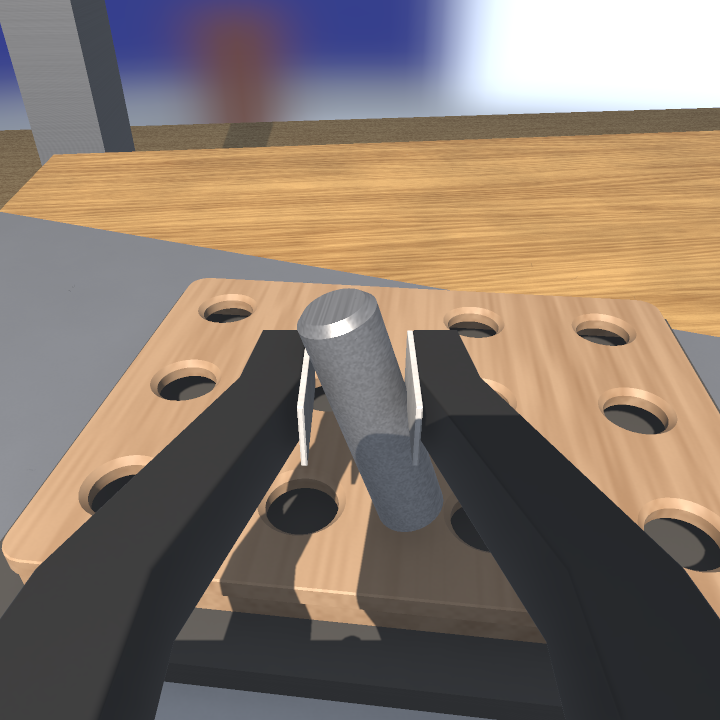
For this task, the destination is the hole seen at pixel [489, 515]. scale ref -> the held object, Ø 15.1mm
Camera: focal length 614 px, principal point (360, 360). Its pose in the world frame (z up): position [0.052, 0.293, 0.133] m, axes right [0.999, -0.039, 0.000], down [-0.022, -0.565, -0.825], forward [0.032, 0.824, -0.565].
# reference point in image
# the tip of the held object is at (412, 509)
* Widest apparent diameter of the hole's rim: 78 px
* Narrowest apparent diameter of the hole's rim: 57 px
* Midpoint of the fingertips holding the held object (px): (359, 357)
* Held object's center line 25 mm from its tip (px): (381, 429)
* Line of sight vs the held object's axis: 43 degrees
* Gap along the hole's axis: 5.4 mm
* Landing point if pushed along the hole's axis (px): (411, 525)
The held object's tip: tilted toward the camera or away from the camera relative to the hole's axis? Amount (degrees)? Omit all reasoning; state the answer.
4 degrees away
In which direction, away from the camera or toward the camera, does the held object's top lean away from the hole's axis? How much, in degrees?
4 degrees toward
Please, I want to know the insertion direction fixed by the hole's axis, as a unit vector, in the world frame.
[0.00, 0.00, -1.00]
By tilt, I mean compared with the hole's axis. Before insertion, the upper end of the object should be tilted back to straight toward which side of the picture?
Right
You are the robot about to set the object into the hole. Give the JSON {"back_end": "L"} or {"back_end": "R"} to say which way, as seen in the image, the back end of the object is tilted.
{"back_end": "L"}
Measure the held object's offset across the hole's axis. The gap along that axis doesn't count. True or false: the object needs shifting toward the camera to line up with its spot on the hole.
False
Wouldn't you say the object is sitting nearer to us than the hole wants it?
Yes
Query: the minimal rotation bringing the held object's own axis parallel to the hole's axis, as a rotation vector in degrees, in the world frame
[0, 17, 0]
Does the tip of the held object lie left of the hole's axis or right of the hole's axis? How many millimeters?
17.5 mm left
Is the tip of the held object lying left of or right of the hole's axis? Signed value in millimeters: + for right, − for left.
-17.5
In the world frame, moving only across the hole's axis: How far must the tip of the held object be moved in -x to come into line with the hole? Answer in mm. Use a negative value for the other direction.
-18.6
